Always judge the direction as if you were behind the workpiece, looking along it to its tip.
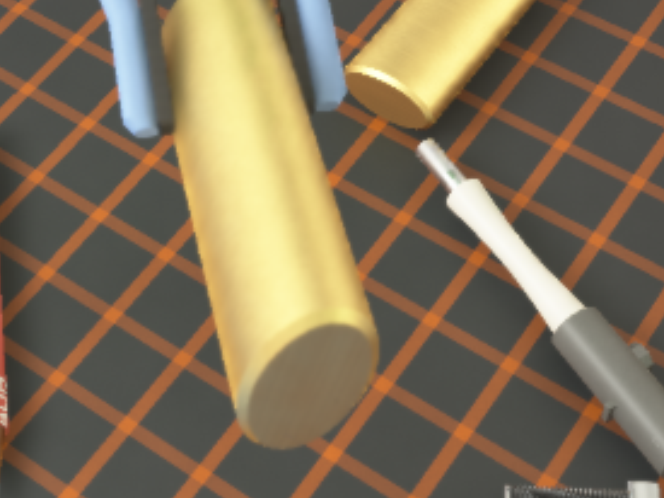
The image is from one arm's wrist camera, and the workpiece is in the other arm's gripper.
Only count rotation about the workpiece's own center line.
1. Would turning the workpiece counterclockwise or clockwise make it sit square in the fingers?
Clockwise
